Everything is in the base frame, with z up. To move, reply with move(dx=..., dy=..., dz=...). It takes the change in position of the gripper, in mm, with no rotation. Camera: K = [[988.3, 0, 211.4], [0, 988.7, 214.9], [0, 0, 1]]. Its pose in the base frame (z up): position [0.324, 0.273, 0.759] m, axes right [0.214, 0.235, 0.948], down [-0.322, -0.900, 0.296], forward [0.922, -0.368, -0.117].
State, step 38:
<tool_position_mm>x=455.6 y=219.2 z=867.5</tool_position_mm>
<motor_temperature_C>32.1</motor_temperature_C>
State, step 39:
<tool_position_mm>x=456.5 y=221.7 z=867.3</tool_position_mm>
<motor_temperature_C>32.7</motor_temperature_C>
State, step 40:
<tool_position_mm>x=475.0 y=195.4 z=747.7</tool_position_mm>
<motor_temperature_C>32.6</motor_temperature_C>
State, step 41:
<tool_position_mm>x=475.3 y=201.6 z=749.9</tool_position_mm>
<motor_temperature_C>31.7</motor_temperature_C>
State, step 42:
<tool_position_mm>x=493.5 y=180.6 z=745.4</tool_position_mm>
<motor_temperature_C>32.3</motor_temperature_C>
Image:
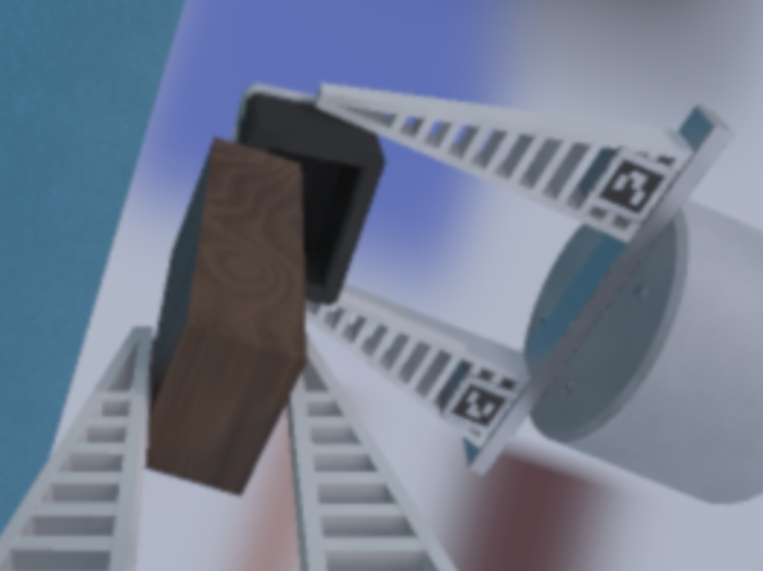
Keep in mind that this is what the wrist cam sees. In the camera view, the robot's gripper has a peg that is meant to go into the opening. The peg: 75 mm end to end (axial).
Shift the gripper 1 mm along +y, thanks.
move(dx=0.0, dy=1.0, dz=0.0)
